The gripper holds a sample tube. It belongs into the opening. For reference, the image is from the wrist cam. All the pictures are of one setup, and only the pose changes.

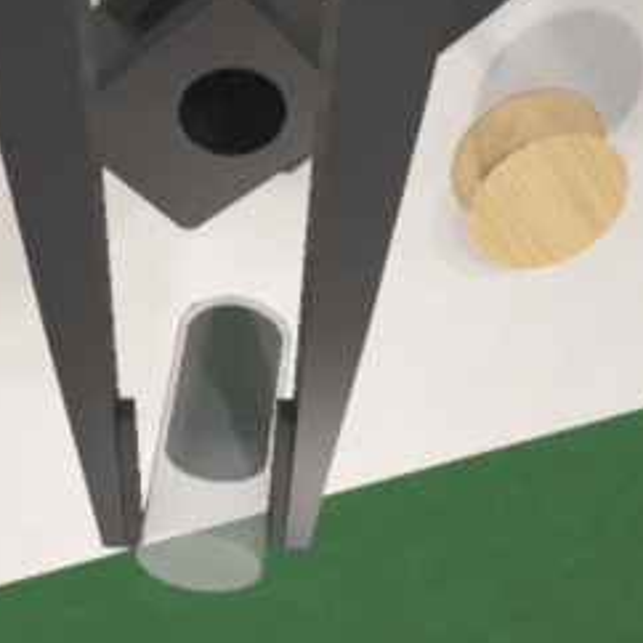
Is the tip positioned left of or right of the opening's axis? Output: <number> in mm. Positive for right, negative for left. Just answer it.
0.1

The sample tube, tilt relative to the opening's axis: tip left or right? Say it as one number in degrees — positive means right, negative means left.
8

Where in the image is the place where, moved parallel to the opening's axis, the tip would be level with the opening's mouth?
[233, 135]

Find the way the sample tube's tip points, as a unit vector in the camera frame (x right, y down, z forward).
[0.14, -0.88, 0.46]

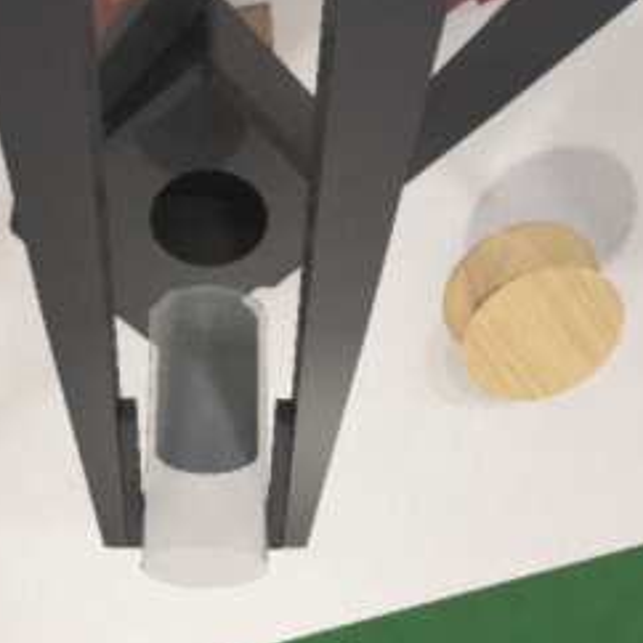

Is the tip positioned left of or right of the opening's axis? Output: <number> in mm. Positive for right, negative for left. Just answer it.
0.1

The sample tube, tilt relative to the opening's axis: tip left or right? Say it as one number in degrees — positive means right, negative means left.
1

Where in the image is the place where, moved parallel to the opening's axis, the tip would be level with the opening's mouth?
[209, 249]

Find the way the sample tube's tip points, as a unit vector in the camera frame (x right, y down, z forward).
[0.01, -0.94, 0.34]

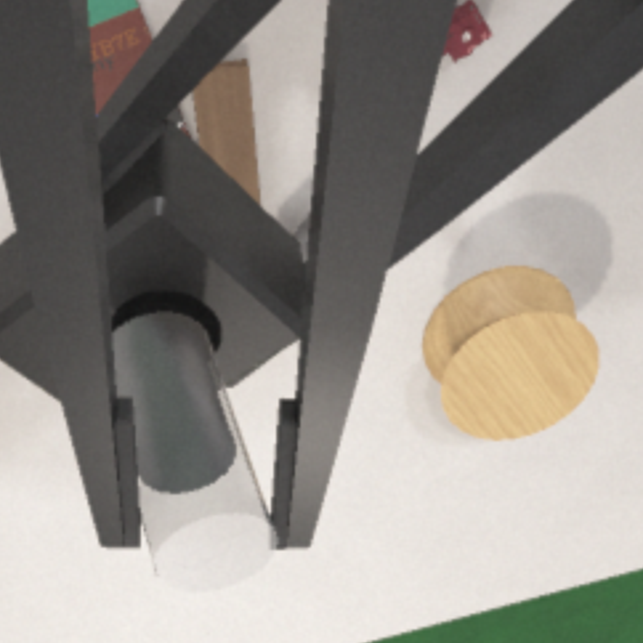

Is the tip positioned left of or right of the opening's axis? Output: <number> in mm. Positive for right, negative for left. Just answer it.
-1.8

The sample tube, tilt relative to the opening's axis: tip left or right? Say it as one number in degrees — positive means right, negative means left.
-14

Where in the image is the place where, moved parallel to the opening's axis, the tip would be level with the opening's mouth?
[155, 329]

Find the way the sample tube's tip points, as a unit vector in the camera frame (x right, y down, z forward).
[-0.24, -0.79, 0.57]

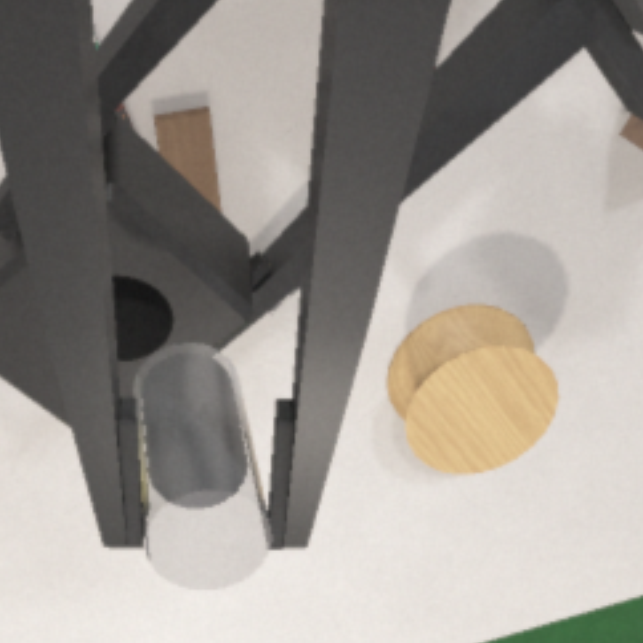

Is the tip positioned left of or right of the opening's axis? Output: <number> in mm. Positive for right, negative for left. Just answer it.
12.3

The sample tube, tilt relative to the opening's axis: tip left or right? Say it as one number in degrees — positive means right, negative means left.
-3

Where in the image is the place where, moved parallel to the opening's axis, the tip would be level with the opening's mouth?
[185, 334]

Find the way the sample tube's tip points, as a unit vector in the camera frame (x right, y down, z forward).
[-0.09, -0.63, 0.77]

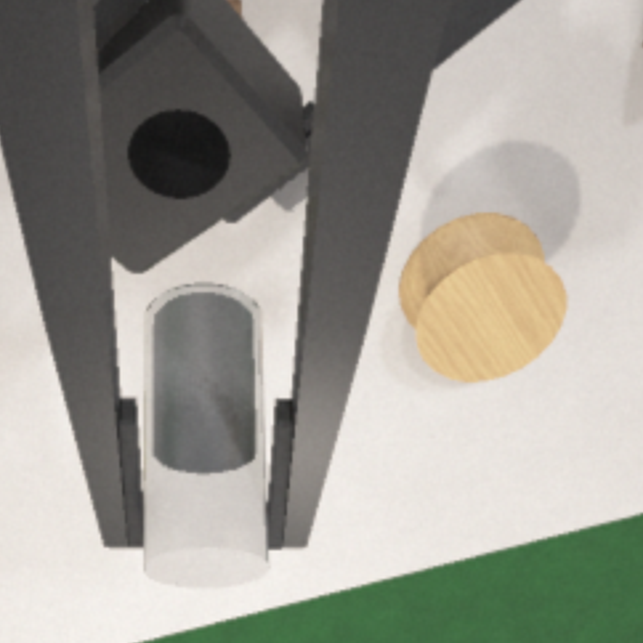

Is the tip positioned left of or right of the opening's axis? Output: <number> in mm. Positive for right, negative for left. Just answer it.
4.7

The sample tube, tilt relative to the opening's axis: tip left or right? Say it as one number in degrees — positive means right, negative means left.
-1

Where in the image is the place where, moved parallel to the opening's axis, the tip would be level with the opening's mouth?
[204, 126]

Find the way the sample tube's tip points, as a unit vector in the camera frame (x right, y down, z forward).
[-0.01, -0.94, 0.33]

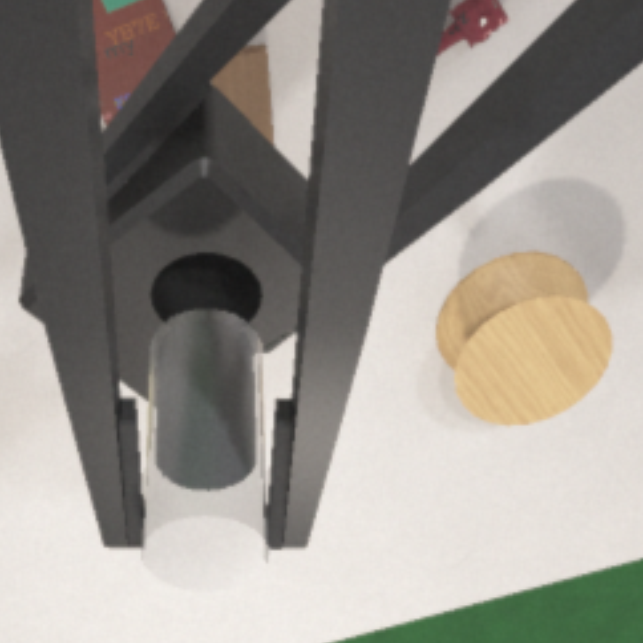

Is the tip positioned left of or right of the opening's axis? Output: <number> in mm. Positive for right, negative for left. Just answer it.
0.0

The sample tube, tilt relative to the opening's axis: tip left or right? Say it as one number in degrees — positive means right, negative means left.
0

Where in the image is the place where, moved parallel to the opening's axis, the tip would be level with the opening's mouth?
[206, 296]

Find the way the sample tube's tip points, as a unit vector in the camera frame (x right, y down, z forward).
[0.00, -0.81, 0.59]

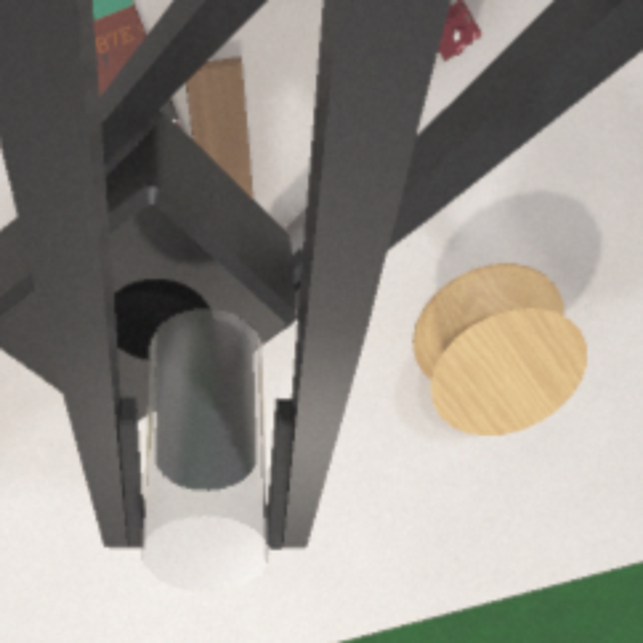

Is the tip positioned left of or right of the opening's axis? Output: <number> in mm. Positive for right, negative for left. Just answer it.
8.6

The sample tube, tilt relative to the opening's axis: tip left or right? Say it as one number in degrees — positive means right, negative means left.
0

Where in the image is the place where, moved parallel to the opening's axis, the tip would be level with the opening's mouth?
[206, 305]

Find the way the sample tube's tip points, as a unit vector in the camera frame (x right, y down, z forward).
[0.00, -0.81, 0.59]
